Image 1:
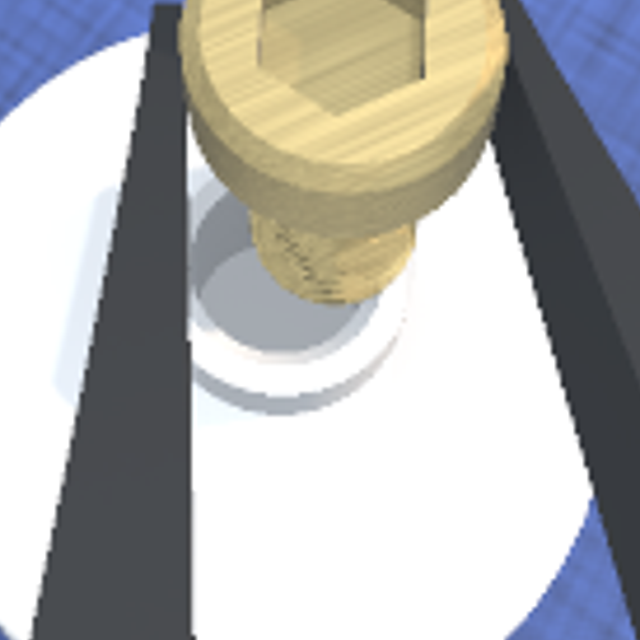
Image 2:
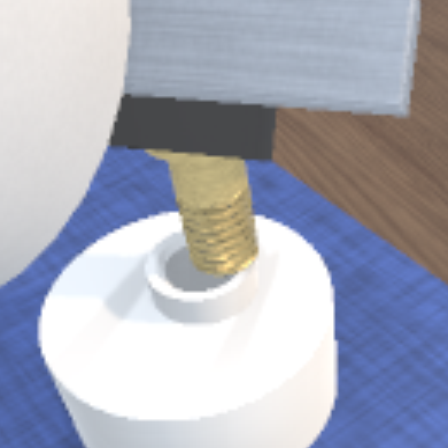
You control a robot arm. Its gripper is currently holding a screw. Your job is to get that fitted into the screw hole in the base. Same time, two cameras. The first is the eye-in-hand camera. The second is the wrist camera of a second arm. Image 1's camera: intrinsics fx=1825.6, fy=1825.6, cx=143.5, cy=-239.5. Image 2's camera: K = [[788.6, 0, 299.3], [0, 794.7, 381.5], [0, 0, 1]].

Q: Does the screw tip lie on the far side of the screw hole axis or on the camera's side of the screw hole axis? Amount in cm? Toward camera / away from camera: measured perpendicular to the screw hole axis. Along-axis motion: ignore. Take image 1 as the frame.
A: Far side, 0.45 cm
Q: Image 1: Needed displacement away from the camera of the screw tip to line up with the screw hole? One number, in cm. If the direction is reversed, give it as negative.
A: -0.45
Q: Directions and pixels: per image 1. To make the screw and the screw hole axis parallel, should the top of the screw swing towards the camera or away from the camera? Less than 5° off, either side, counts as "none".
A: none
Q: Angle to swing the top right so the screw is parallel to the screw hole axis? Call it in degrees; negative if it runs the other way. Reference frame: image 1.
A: 2
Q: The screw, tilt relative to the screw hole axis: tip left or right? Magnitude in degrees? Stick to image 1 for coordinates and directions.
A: Right, 2°
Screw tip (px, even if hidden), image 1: [332, 226]
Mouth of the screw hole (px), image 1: [279, 258]
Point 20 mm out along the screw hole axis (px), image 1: [283, 201]
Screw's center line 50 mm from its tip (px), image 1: [341, 46]
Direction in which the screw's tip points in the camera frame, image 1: [0.07, 0.56, 0.83]
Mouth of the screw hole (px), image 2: [200, 261]
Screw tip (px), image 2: [225, 254]
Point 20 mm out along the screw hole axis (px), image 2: [187, 203]
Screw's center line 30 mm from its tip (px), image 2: [206, 162]
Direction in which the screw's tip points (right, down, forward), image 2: [0.09, 0.66, 0.75]
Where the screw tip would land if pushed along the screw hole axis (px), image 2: [225, 255]
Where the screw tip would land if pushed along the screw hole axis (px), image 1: [332, 227]
